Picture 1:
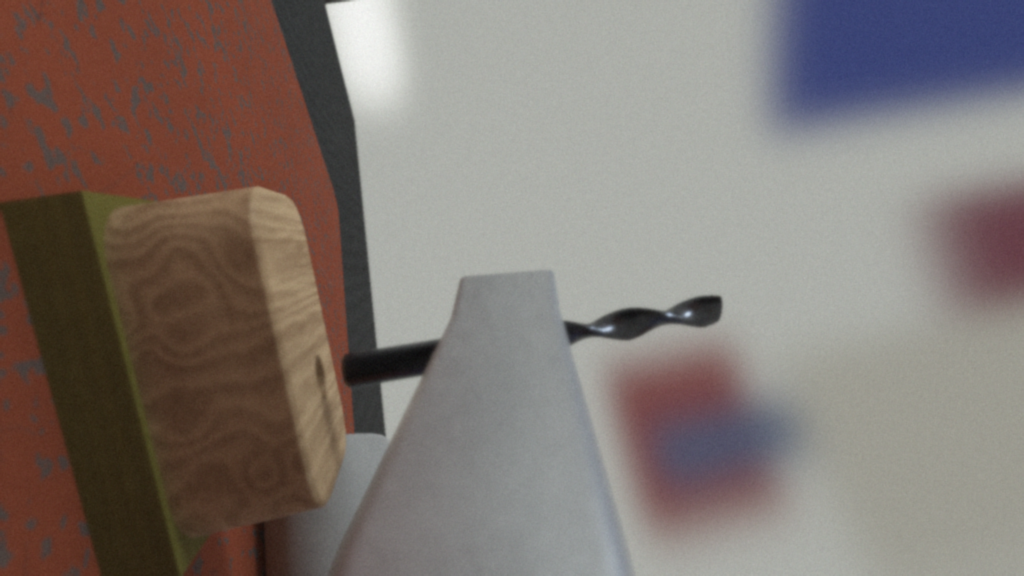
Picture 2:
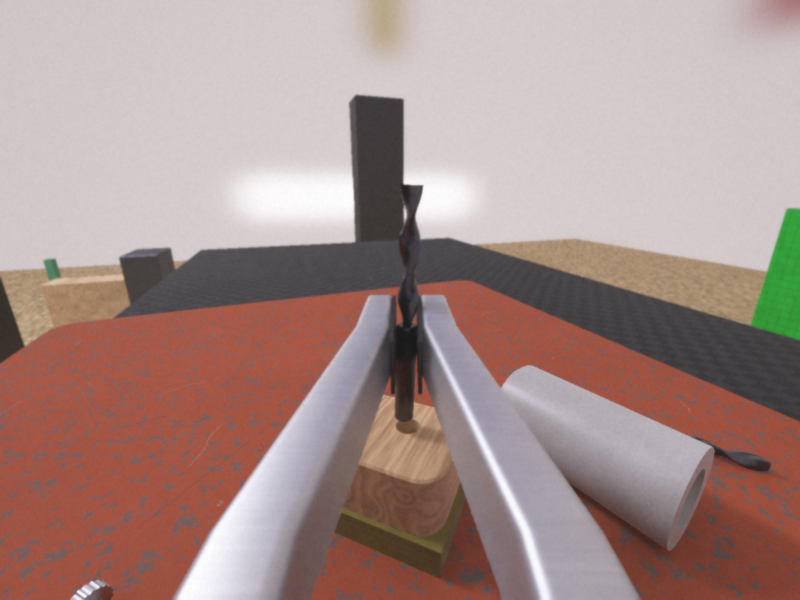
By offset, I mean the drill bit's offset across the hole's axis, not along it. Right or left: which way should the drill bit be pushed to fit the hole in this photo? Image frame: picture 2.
It should be pushed to the right.
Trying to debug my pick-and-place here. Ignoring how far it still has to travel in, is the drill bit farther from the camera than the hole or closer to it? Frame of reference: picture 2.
Closer
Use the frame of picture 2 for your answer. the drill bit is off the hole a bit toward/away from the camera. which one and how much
toward, 1.7 mm
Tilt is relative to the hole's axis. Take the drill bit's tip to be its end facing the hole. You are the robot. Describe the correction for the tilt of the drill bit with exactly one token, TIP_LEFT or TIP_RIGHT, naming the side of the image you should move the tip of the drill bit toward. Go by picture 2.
TIP_RIGHT
